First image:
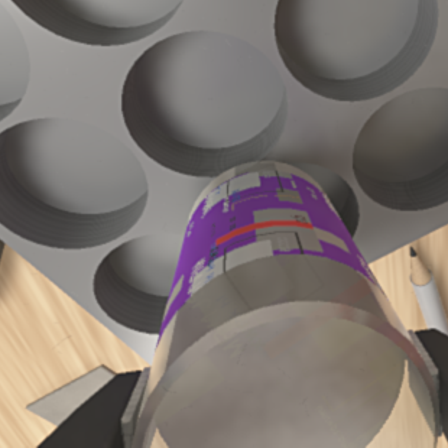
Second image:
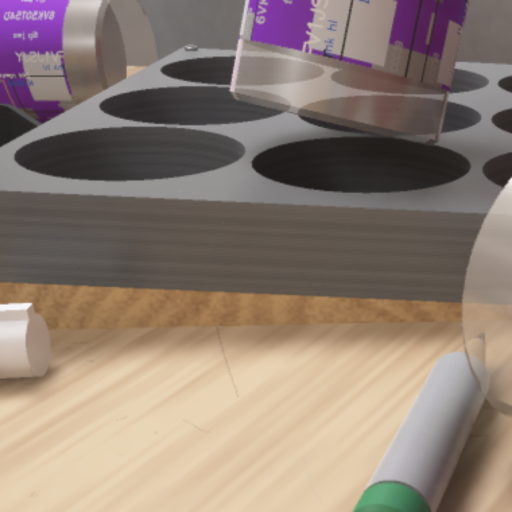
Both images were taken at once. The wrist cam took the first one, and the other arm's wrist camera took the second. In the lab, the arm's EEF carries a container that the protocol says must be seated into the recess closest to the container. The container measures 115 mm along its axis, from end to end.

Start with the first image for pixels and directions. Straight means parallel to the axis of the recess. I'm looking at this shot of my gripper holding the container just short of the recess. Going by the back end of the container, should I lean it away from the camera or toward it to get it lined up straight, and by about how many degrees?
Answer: Away from the camera, 17°
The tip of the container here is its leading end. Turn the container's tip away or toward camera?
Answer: toward
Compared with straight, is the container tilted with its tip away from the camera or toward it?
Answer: It's tilted with its tip away from the camera.
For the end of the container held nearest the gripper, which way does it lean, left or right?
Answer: right
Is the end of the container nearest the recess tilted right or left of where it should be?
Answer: left
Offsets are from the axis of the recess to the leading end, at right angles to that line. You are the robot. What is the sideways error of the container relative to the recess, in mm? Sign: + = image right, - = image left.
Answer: -13.3 mm
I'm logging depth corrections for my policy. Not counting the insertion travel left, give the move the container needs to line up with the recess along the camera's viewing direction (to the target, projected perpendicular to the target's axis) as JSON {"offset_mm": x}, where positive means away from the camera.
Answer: {"offset_mm": 4.9}
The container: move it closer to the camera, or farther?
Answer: Farther
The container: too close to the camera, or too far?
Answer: Too close
